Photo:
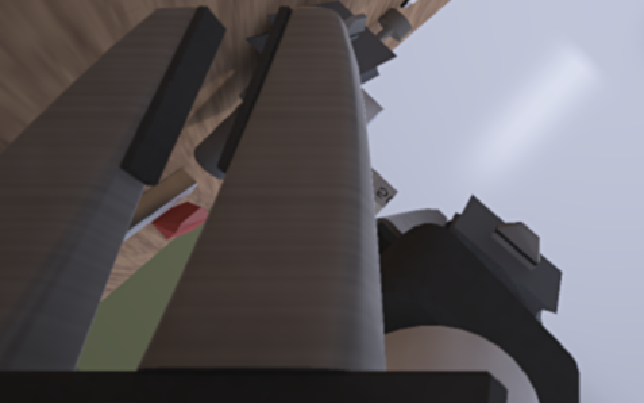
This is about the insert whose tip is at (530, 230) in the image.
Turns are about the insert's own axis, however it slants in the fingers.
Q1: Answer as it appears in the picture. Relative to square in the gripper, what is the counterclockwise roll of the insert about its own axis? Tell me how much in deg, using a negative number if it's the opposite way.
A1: 0

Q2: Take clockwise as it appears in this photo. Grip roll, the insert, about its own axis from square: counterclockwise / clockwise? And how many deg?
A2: 0°
